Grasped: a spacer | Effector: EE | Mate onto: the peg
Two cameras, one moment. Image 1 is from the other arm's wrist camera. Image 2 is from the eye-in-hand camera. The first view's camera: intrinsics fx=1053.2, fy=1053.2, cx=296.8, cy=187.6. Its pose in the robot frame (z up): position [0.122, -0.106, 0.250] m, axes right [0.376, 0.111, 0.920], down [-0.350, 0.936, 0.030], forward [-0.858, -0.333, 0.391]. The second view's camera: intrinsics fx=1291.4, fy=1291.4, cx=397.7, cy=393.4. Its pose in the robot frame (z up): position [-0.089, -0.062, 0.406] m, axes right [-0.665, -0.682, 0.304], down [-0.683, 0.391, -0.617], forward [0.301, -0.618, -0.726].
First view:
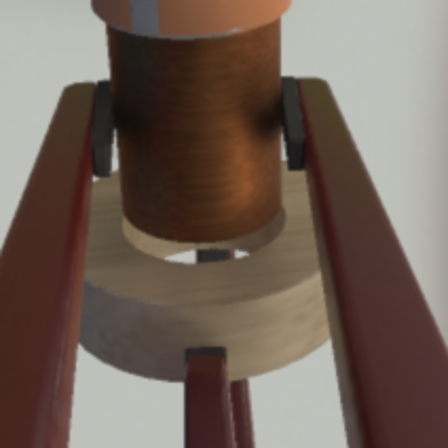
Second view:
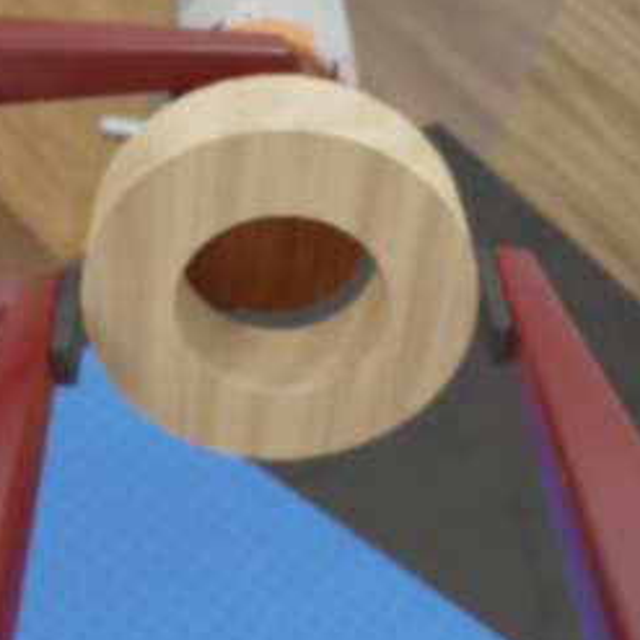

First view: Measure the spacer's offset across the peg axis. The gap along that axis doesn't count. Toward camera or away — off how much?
1 mm away from the camera.
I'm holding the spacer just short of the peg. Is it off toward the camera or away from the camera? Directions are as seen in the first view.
It's off away from the camera.
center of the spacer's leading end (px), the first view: (204, 218)
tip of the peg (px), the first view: (202, 201)
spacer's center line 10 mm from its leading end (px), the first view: (207, 273)
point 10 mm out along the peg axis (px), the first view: (205, 258)
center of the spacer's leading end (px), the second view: (279, 247)
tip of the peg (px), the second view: (271, 234)
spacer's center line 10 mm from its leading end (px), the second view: (282, 293)
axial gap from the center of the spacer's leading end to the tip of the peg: 3 mm
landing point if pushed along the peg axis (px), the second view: (279, 233)
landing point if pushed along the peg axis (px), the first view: (203, 198)
